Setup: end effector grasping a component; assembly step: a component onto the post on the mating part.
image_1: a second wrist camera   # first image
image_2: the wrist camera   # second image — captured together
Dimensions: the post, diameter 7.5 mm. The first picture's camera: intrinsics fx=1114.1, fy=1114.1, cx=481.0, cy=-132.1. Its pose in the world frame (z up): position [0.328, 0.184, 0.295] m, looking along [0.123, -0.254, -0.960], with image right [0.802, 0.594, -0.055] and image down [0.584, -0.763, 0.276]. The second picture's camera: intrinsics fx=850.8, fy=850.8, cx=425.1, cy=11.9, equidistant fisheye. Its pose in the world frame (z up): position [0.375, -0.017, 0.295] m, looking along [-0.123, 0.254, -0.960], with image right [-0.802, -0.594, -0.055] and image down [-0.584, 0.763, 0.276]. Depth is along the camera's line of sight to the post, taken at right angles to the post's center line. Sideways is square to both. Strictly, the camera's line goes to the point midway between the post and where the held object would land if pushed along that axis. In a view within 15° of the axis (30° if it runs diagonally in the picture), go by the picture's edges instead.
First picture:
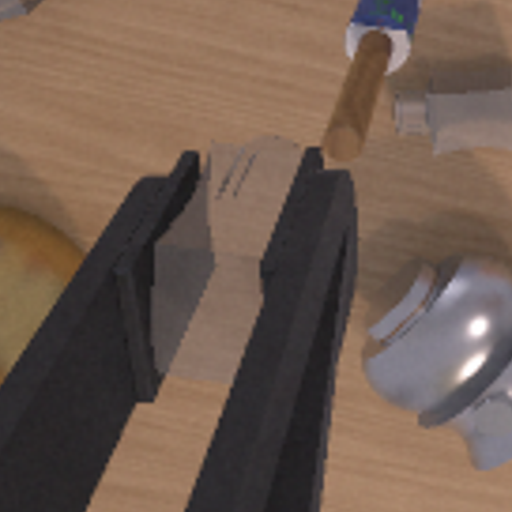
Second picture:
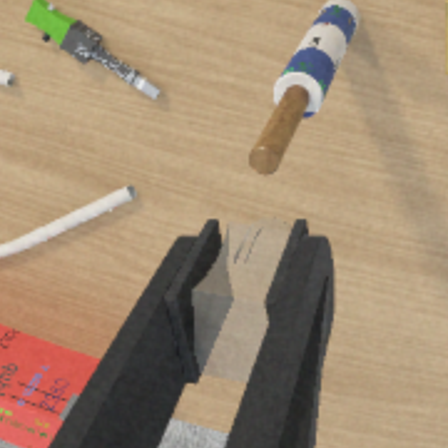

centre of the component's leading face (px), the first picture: (273, 169)
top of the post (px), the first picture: (342, 145)
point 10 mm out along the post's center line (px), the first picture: (332, 176)
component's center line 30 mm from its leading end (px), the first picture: (220, 293)
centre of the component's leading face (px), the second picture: (273, 242)
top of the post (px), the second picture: (263, 161)
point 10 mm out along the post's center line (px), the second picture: (253, 181)
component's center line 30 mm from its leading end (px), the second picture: (239, 325)
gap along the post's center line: 22.0 mm
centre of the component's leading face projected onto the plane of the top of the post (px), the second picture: (293, 194)
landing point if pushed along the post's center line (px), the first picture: (303, 102)
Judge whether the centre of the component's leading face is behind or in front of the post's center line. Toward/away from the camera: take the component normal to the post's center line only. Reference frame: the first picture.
in front
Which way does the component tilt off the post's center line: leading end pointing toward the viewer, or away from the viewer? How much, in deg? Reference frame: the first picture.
0°
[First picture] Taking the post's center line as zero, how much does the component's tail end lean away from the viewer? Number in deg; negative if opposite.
0
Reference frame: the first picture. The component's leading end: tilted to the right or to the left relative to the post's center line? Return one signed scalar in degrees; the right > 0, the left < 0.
0
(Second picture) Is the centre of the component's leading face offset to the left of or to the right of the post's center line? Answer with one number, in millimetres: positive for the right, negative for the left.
+9.6
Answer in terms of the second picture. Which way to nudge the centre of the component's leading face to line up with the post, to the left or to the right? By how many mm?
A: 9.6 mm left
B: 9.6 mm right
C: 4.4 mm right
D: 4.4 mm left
A
